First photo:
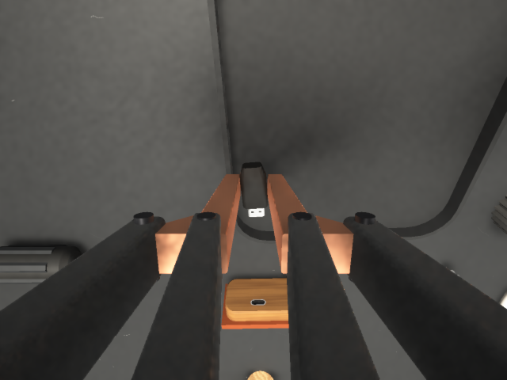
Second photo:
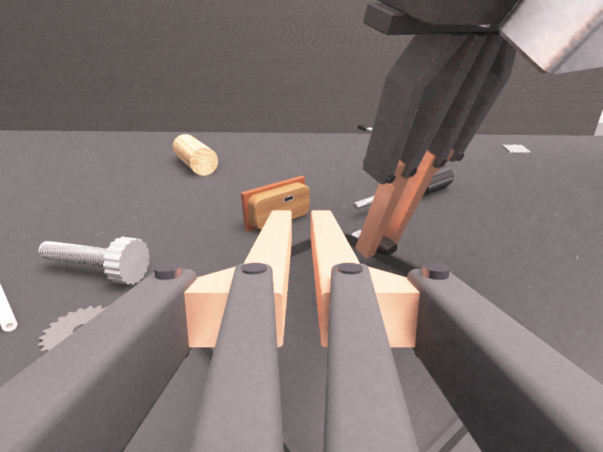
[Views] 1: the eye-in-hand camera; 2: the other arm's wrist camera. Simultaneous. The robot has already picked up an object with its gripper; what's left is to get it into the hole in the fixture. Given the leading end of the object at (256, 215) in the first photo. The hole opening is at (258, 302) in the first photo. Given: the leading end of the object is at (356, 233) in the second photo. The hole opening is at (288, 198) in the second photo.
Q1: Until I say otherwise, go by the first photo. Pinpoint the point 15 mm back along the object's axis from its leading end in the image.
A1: (254, 191)
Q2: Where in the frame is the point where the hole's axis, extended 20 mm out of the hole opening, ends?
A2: (257, 283)
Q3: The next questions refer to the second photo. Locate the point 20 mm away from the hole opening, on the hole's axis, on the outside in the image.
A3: (304, 206)
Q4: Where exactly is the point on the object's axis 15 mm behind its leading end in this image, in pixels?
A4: (374, 241)
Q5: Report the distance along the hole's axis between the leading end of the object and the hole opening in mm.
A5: 75.4 mm
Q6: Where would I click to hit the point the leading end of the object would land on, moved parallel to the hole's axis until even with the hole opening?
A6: (287, 198)
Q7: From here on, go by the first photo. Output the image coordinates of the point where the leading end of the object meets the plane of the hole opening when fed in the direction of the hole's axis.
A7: (259, 302)
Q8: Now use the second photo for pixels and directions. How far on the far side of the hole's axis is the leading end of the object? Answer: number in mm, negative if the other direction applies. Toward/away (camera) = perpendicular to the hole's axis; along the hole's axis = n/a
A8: -0.8
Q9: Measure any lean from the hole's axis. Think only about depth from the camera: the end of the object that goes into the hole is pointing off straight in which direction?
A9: Toward the camera
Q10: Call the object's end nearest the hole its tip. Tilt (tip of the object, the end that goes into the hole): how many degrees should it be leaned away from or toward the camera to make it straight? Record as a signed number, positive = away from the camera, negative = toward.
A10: 2°
